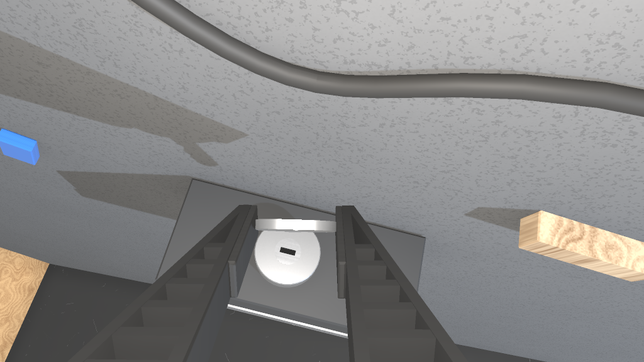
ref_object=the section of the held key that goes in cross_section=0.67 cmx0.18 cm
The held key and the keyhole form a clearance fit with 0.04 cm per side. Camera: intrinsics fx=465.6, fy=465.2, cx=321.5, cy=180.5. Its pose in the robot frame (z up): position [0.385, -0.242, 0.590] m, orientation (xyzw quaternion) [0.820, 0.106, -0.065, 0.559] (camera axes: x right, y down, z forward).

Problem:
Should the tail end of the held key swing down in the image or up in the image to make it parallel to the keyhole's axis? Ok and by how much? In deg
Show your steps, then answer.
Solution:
Tip at (291, 229)
50 mm back along its center line: (296, 225)
If it were straight, that would be at (298, 187)
The difference has a component of 36.7 px down in the image
At about 3.22 px/mm, that's 36.7 / 3.22 = 11.4 mm
Its tail end leans asin(11.4 / 50) = 13° that way, so its tip points up in the image
So: Up, 13°

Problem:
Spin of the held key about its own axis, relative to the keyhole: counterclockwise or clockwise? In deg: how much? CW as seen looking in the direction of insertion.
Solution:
Counterclockwise, 13°

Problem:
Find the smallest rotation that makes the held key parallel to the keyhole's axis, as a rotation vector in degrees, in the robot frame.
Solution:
[-13, 0, 3]

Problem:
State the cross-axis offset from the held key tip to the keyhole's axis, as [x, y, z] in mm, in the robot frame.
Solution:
[-0.3, 0.0, 0.5]

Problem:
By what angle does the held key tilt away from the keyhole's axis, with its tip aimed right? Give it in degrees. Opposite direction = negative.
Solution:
0

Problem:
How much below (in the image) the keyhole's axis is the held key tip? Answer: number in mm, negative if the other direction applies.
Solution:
-0.4

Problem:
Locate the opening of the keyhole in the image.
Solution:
(287, 251)

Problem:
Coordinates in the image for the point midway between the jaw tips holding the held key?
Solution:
(296, 219)

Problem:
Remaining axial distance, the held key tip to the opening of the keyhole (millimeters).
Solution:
Unclear when looking along the axis: about 22 to 45 mm. A side view would help.

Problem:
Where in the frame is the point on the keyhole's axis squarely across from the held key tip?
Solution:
(290, 230)

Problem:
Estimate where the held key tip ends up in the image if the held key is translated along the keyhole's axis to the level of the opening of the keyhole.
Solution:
(288, 250)

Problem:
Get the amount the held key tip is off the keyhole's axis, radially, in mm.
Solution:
0.6 mm
